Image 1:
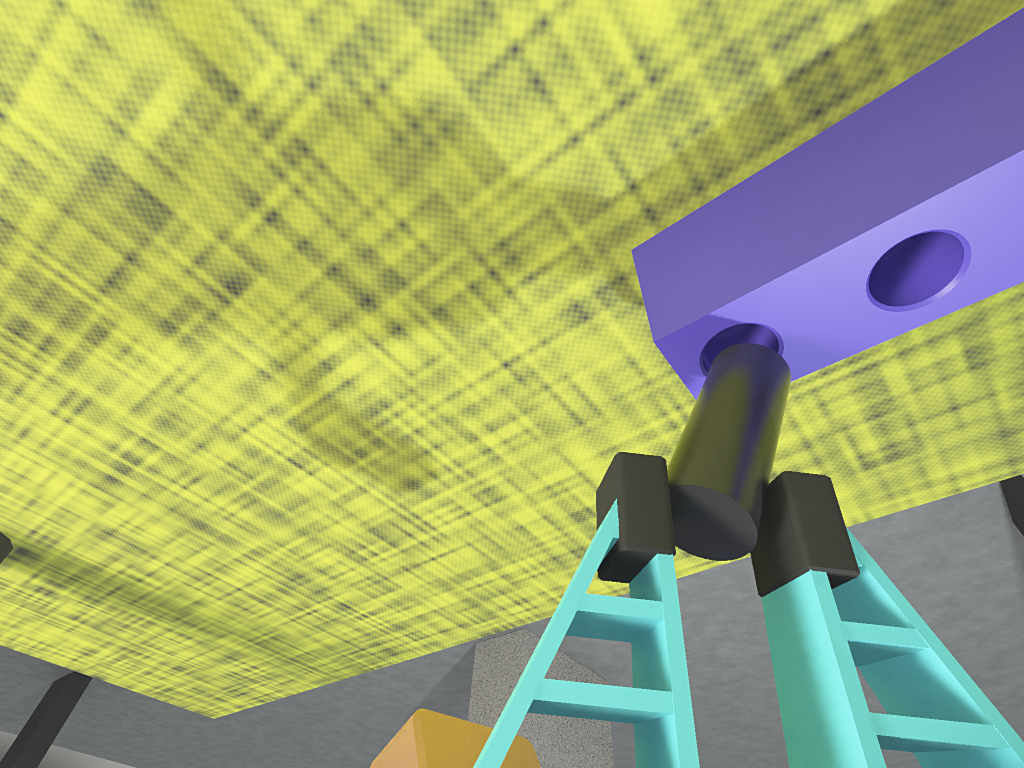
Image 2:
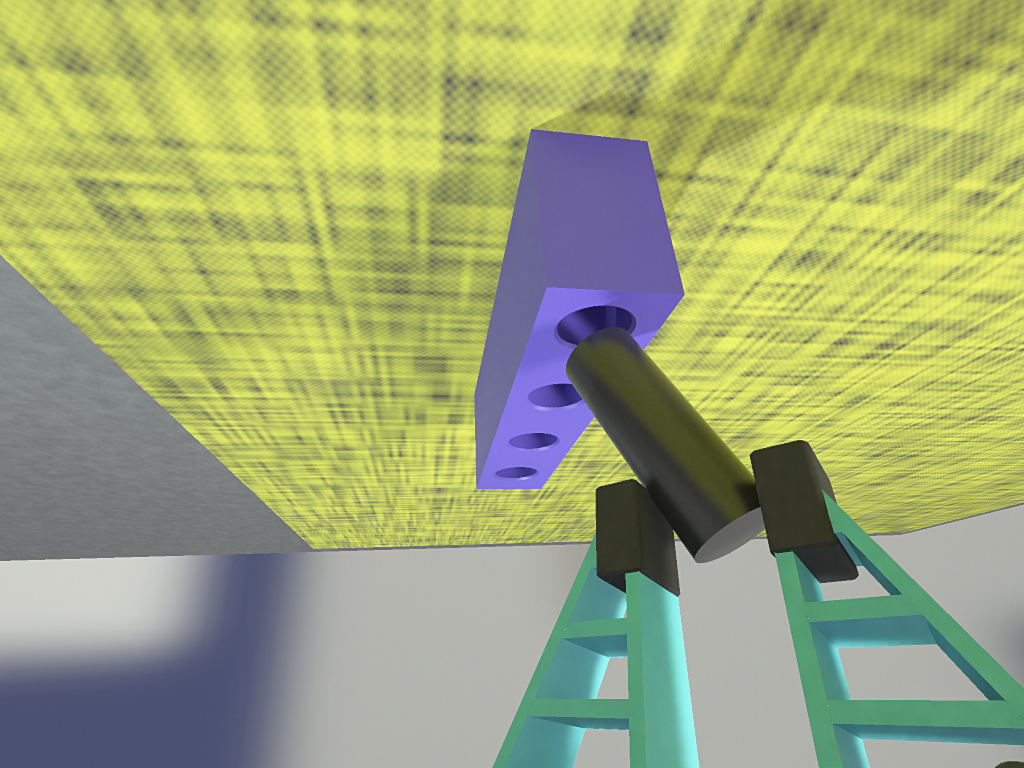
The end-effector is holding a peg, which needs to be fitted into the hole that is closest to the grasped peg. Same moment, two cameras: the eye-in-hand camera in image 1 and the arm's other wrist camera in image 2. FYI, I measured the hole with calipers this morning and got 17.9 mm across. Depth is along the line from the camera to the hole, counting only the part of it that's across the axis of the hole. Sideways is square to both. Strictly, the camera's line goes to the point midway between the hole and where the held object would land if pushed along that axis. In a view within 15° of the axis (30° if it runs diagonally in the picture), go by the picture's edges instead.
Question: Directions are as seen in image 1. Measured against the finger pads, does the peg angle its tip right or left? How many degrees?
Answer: 26° right
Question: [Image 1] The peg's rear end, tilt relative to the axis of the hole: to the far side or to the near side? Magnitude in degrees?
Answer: 17° to the near side
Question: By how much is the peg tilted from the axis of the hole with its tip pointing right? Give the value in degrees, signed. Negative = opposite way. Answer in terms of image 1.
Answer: 20
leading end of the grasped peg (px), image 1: [749, 375]
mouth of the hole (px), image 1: [740, 355]
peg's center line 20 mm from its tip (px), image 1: [733, 426]
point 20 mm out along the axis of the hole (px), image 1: [766, 412]
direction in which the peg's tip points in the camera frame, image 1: [0.48, -0.53, 0.70]
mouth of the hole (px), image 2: [594, 329]
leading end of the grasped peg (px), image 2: [599, 357]
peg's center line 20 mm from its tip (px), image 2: [647, 418]
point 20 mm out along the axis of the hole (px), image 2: [605, 405]
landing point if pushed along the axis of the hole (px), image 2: [594, 329]
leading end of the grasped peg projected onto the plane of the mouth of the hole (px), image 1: [740, 355]
